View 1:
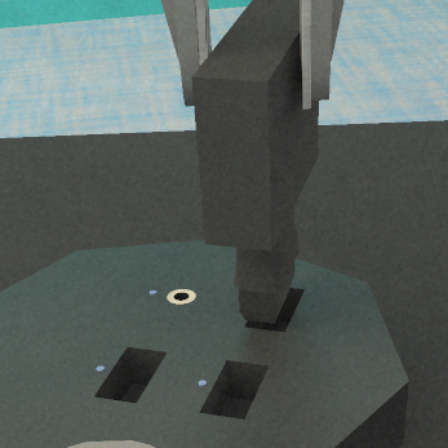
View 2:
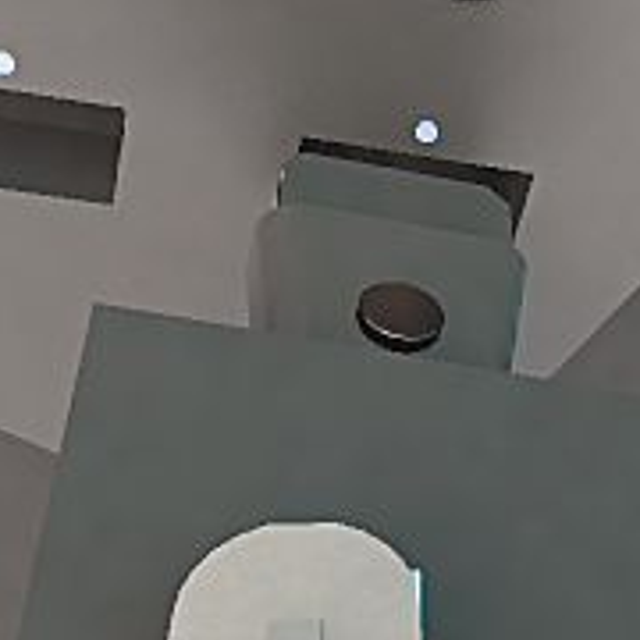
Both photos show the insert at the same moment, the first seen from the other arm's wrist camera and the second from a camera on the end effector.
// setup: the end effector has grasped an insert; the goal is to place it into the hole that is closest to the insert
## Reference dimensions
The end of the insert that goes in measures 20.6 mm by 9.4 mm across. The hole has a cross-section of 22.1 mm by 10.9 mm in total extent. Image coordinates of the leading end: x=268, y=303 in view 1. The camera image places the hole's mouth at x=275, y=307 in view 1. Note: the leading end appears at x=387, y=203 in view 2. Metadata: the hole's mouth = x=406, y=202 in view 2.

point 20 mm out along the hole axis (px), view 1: x=274, y=239
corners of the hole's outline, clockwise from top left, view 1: x=266, y=285, x=304, y=289, x=285, y=332, x=244, y=327
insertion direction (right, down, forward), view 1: [0.04, 0.76, 0.64]
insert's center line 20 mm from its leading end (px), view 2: x=384, y=343
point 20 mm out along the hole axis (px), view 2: x=419, y=341
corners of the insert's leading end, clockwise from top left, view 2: x=303, y=152, x=487, y=186, x=467, y=252, x=288, y=219
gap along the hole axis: 0.25 cm
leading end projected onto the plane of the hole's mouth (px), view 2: x=386, y=187
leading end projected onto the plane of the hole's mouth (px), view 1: x=268, y=311

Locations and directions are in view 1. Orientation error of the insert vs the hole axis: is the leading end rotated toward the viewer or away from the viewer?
away

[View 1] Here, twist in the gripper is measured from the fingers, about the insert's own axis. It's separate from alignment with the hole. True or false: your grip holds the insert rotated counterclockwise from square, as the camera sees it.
False

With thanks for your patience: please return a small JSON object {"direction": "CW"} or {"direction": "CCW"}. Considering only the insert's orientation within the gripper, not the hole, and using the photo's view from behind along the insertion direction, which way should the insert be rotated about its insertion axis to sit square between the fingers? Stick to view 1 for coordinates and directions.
{"direction": "CCW"}

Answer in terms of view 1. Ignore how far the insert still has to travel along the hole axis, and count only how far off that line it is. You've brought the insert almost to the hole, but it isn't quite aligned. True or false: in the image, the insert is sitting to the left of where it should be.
True

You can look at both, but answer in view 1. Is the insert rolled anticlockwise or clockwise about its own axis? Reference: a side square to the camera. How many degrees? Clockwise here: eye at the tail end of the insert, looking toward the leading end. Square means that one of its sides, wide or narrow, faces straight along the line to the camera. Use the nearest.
16 degrees clockwise

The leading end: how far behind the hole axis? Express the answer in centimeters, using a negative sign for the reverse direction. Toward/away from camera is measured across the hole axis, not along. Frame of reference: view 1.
-0.19

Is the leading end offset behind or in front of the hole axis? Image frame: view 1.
in front

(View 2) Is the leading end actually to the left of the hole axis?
yes

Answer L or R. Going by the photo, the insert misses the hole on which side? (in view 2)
L
